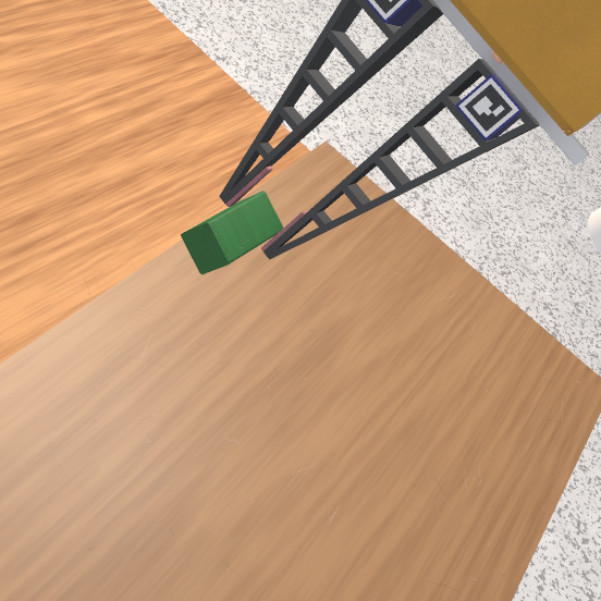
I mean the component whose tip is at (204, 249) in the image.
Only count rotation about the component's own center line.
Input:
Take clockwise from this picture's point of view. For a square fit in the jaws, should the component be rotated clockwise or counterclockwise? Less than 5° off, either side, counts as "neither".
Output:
counterclockwise
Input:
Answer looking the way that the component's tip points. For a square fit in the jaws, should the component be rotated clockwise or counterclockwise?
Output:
clockwise
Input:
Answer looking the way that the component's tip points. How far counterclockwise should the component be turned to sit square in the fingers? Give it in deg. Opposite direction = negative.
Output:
-17
